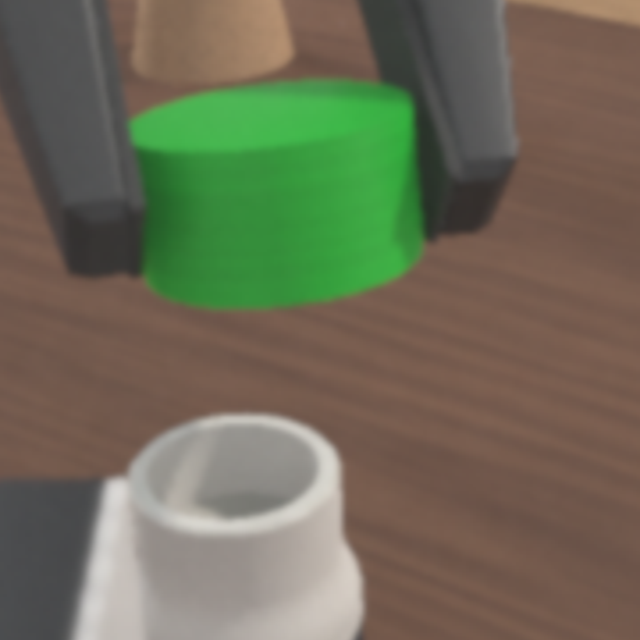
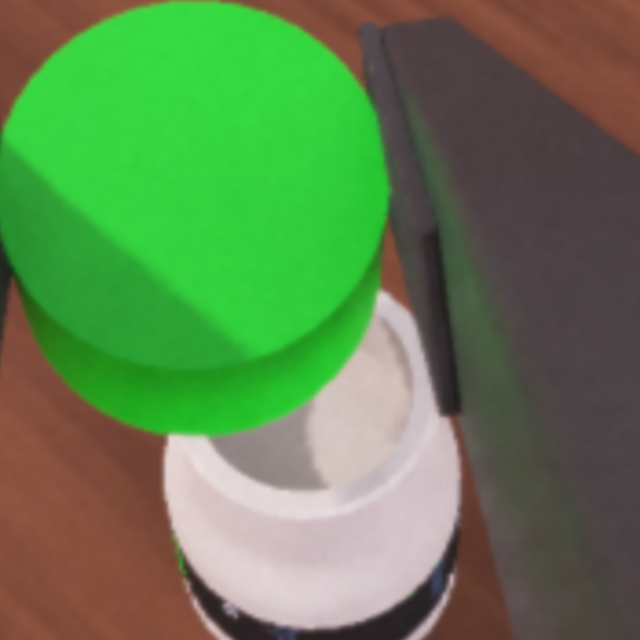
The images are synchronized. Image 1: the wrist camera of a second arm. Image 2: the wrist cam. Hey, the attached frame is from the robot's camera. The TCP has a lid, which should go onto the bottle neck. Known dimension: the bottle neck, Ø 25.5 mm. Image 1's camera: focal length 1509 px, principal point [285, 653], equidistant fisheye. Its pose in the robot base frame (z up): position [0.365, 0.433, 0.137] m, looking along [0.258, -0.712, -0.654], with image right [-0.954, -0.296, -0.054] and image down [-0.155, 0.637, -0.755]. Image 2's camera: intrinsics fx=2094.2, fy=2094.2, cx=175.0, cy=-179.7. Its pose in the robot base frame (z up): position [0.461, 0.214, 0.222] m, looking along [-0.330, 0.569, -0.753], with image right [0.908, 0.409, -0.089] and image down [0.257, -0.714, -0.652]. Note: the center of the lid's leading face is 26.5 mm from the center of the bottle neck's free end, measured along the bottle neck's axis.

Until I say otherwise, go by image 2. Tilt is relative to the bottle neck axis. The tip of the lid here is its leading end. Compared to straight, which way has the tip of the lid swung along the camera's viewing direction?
Away from the camera
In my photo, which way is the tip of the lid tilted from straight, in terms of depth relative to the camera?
Away from the camera
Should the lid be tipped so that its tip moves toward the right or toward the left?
Its tip should move toward the right.
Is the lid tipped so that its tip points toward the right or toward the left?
Its tip points toward the left.
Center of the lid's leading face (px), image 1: [283, 260]
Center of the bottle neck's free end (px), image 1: [232, 469]
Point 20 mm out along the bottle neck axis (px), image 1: [219, 321]
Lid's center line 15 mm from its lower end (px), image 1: [268, 130]
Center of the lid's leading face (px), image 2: [199, 256]
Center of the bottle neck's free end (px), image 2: [303, 385]
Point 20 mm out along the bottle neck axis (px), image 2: [293, 282]
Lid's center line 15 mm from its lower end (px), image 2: [191, 185]
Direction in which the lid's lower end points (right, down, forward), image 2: [0.05, 0.55, 0.84]
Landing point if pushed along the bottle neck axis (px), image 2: [221, 395]
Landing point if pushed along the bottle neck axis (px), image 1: [295, 458]
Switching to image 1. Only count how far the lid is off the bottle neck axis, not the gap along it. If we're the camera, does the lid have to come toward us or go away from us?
toward us
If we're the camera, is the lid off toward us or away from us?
away from us
